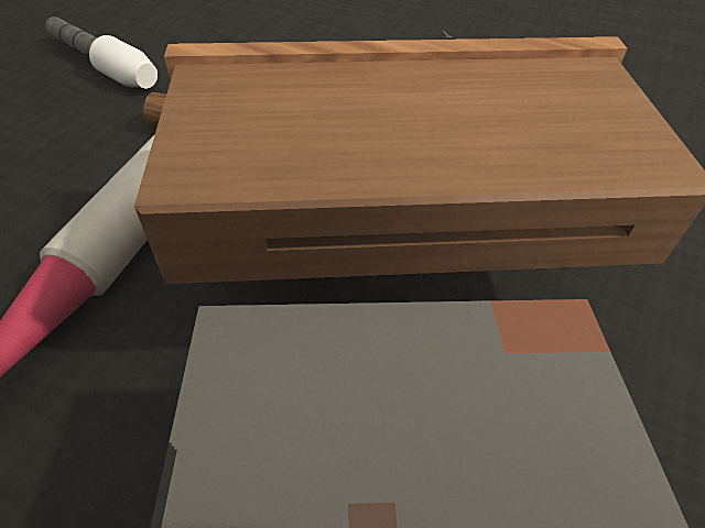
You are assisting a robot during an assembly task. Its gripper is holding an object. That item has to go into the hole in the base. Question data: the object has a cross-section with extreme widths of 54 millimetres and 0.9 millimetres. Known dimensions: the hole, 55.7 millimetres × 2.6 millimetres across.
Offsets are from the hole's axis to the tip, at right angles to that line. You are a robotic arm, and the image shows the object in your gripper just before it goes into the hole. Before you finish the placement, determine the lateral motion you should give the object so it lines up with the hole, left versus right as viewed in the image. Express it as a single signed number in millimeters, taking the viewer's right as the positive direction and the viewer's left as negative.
+10 mm

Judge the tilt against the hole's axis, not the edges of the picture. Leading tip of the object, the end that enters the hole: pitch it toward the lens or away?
Toward the lens
